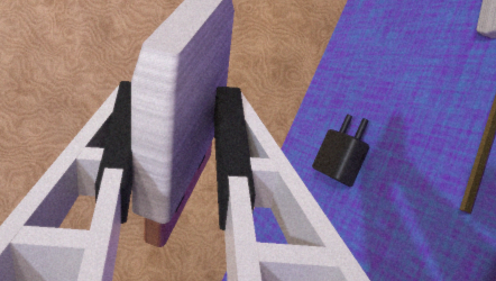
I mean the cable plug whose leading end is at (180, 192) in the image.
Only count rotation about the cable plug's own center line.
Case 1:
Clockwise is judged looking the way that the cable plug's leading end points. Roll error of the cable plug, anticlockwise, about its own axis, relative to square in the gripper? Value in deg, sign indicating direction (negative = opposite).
-20
